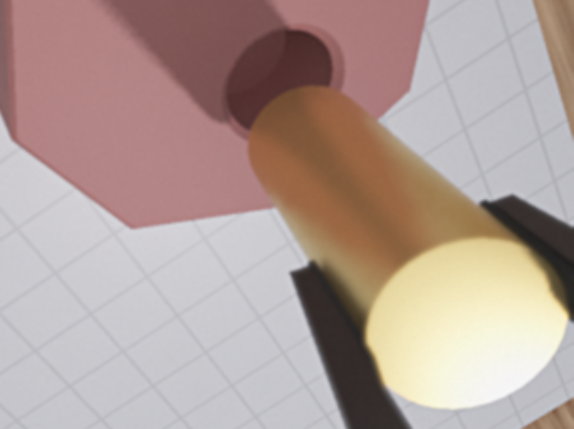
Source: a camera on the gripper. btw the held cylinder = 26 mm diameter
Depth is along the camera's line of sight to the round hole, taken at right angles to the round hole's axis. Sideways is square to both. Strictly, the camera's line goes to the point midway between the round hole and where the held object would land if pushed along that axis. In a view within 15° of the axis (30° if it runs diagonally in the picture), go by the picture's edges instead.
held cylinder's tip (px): [308, 143]
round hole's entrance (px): [284, 86]
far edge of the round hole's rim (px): [317, 116]
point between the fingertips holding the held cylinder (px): [401, 253]
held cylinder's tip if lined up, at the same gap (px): [323, 120]
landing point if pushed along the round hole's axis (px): [270, 109]

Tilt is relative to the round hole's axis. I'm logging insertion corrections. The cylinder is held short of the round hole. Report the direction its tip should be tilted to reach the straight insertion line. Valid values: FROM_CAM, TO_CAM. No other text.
TO_CAM
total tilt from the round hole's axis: 16°
